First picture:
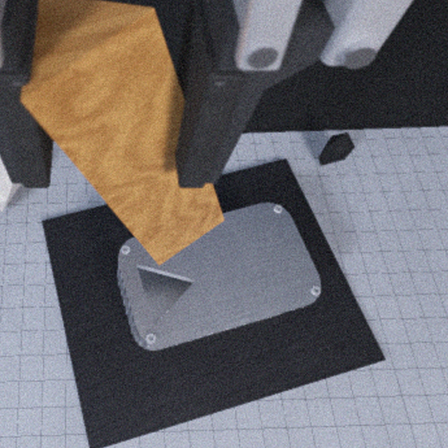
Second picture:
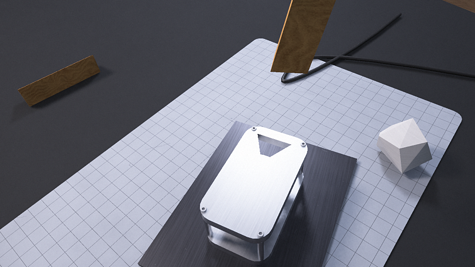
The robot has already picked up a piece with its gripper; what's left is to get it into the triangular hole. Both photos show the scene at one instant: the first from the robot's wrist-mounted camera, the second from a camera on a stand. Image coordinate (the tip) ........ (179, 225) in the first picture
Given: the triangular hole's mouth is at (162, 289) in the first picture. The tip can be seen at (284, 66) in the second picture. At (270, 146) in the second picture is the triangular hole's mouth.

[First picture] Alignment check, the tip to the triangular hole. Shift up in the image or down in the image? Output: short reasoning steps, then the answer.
Tip at (179, 225), triangular hole at (162, 289)
Gap along the axis ≈ 84.2 mm
Pushed straight in, it lands at (156, 272)
Its miss has a component of 17.0 px up in the image
Scale that way ≈ 1.97 px/mm
Offset = 17.0 / 1.97 = 8.6 mm
=> Down
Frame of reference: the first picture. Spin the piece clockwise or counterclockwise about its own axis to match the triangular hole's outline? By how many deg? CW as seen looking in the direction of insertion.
15 degrees counterclockwise
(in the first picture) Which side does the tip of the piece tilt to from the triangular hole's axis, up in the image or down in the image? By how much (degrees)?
5 degrees down
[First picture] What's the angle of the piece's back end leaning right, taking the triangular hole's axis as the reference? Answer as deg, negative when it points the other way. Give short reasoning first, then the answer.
Tip at (179, 225)
50 mm back along its center line: (140, 157)
If it were straight, that would be at (206, 167)
The difference has a component of 63.4 px left
At about 3.88 px/mm, that's 63.4 / 3.88 = 16.3 mm
Its back end leans asin(16.3 / 50) = 19° that way, so its tip points right
=> -19
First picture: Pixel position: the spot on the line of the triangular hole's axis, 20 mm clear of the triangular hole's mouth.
(166, 282)
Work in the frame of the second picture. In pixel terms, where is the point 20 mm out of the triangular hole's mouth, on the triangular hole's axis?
(270, 130)
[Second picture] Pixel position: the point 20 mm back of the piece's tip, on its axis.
(293, 37)
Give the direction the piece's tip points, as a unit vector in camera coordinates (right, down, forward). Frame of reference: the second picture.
[-0.22, 0.78, 0.58]
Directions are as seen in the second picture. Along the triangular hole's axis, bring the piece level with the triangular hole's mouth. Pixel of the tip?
(279, 149)
